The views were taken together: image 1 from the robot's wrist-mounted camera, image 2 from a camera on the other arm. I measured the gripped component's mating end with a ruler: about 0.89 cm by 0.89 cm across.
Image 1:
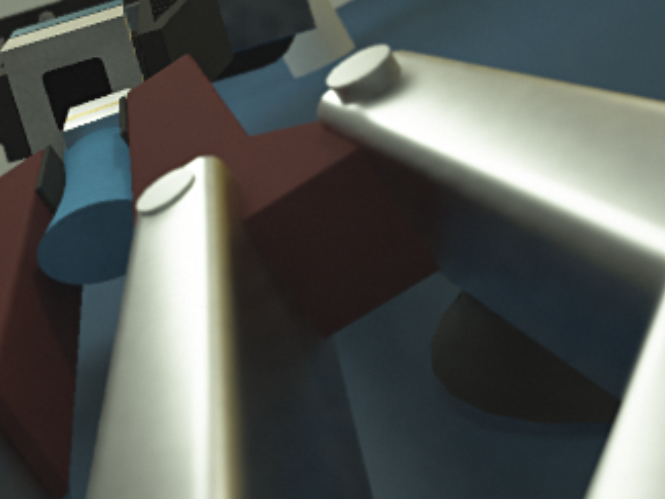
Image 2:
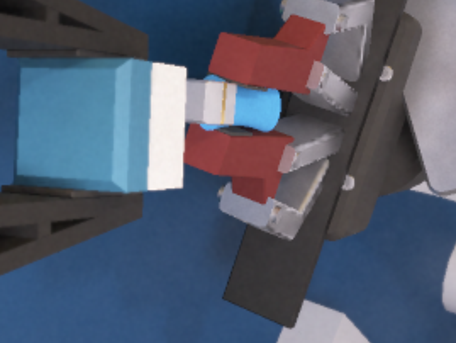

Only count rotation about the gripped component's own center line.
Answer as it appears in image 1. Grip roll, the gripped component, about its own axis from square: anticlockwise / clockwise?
Clockwise
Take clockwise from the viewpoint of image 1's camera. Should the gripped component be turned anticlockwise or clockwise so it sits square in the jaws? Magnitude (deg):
14° anticlockwise
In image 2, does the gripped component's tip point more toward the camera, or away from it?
Toward
